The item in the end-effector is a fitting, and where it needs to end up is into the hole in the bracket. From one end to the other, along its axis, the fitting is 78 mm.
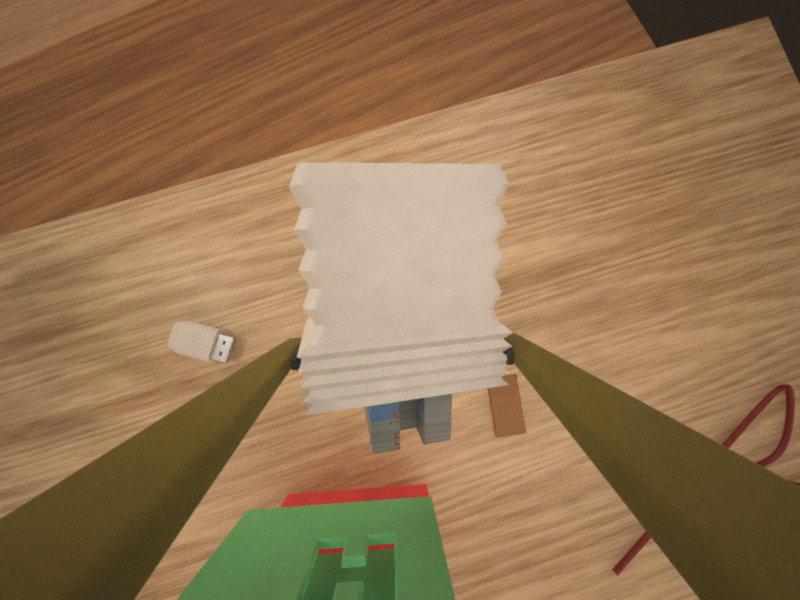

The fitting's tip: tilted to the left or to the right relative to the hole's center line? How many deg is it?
0°
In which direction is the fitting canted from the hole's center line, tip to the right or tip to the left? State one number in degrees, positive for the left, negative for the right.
0
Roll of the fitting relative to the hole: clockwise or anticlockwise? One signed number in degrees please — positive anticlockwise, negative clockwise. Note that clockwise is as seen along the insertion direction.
10
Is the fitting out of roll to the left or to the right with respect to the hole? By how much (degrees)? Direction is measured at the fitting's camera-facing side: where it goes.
Right, 10°
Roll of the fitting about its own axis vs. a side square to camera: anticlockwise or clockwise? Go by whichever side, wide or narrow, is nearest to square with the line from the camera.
Anticlockwise
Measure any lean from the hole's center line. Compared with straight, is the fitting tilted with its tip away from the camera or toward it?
It's tilted with its tip away from the camera.
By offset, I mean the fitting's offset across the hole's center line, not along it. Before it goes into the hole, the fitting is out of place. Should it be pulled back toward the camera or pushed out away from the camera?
Pulled back
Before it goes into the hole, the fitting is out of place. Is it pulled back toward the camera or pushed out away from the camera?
Pushed out
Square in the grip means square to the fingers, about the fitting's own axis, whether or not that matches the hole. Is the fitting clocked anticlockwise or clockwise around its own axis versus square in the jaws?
Anticlockwise
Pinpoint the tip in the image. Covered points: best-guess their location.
(403, 422)
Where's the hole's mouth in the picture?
(351, 567)
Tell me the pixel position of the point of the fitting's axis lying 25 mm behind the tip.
(401, 354)
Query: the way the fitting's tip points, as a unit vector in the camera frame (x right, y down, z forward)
[0.03, 0.97, 0.26]
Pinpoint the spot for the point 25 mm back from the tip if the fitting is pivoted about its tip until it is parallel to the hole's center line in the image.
(398, 348)
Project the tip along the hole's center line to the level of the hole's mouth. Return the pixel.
(410, 533)
